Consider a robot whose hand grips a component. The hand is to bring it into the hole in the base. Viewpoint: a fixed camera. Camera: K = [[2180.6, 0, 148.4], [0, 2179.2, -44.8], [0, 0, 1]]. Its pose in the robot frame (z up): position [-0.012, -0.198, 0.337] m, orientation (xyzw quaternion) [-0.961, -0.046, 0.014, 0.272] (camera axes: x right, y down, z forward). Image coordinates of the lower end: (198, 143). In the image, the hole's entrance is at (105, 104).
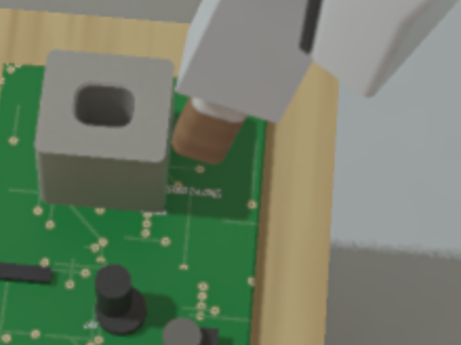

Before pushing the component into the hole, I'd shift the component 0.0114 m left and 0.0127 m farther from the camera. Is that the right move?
No. Swing the component's top 15 degrees left and 7 degrees closer to the camera, pivoting on its lower end. Twist it 6 degrees counterclockwise, as seen from its top. Then make that move, and push it straight in.

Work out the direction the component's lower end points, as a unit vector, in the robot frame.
[-0.25, -0.15, -0.96]

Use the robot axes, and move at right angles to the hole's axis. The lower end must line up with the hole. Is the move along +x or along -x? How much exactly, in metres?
0.0126 m -x

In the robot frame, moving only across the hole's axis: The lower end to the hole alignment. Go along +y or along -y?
+y

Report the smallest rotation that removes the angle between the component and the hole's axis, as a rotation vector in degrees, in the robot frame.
[9, -14, 0]

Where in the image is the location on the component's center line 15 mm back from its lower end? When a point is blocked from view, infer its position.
(235, 71)

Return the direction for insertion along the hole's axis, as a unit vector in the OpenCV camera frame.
[0.00, 0.52, 0.85]

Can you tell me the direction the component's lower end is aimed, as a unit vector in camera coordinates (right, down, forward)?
[-0.26, 0.61, 0.75]

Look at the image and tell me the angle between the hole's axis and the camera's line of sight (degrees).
28

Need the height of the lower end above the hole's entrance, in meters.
0.0143

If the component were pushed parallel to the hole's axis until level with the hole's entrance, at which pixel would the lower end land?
(196, 195)
